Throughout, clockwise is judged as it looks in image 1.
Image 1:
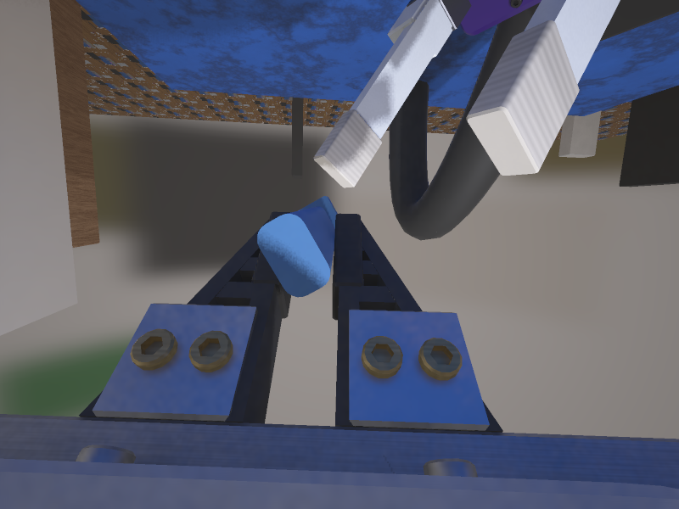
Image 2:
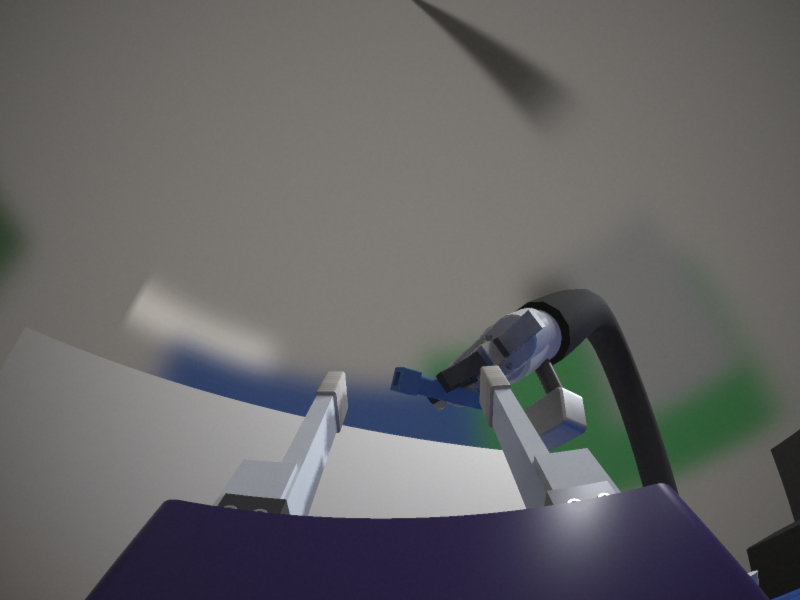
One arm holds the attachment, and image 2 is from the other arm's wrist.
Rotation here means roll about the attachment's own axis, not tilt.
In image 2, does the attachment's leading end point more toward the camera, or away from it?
toward
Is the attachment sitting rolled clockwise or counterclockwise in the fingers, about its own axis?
counterclockwise
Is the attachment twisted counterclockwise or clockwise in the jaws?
counterclockwise
